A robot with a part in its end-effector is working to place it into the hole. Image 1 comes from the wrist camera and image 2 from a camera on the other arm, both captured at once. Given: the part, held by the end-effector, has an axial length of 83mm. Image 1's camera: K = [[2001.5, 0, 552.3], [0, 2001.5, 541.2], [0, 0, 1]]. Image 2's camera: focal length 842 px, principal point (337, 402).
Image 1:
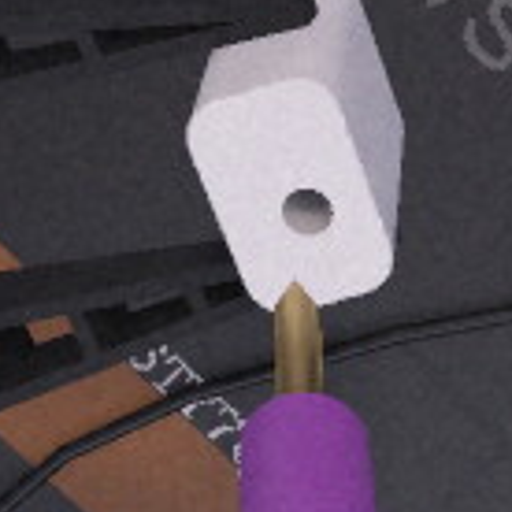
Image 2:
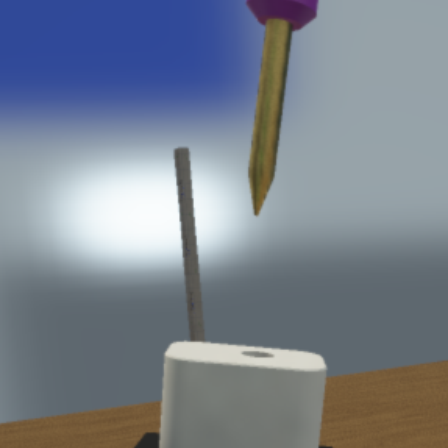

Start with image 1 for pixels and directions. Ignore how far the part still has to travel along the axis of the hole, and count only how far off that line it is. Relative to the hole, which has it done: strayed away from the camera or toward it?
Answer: toward

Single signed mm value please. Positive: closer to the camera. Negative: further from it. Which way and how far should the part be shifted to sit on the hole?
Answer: -2

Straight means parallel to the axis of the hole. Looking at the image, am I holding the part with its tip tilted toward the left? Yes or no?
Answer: Yes

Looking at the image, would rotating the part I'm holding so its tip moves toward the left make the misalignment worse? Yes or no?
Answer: Yes

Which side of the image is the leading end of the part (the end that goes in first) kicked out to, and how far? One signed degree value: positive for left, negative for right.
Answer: 6°
